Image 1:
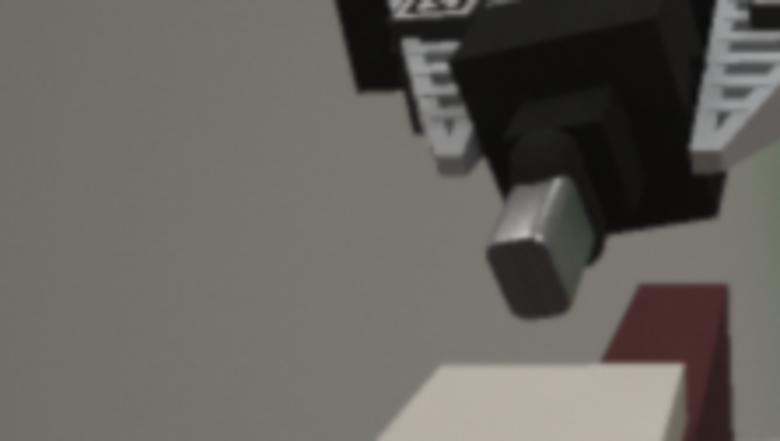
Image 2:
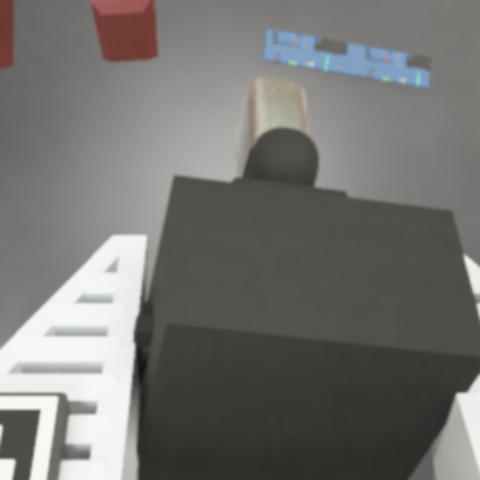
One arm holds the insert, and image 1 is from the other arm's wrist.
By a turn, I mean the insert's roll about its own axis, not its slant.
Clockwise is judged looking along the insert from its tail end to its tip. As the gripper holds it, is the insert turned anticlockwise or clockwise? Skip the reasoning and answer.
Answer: clockwise
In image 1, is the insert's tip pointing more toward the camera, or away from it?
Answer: toward
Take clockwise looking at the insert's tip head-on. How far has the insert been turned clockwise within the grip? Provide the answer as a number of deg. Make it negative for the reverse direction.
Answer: -10
